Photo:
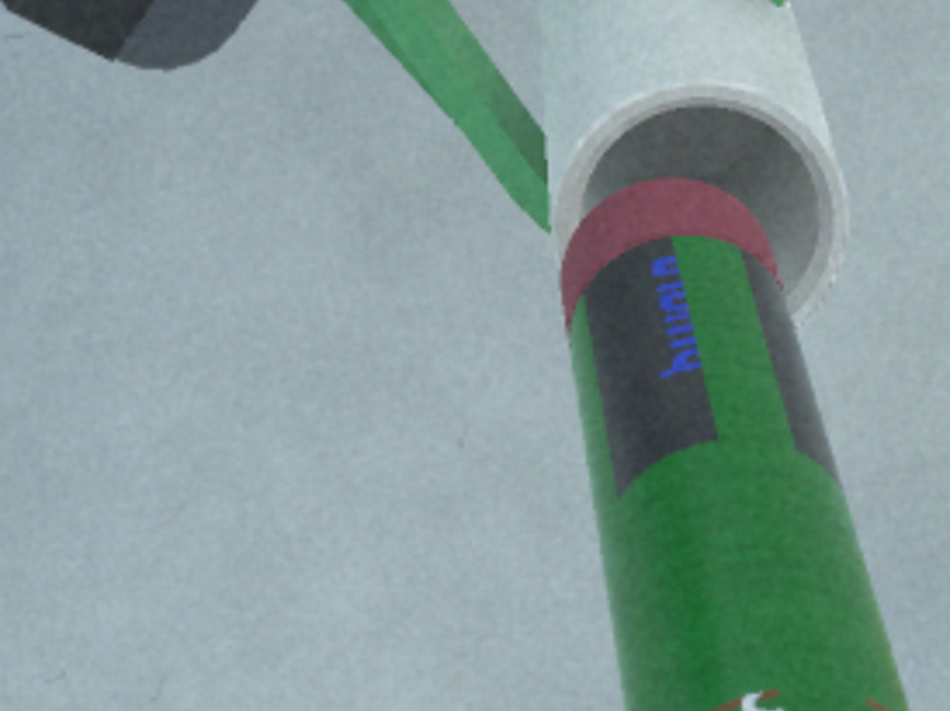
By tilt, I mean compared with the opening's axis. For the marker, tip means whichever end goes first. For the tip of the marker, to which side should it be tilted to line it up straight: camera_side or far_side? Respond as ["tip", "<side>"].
["tip", "far_side"]
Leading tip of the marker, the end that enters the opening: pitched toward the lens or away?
Toward the lens
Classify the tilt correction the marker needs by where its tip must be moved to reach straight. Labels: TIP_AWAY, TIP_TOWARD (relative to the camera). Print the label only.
TIP_AWAY
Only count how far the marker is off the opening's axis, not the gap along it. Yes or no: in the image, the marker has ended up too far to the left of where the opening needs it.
Yes
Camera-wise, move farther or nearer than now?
Farther
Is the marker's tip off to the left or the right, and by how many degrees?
The left, 2.4°
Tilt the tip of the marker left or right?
Right
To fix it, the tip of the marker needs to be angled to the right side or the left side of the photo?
It needs to be angled to the right side.
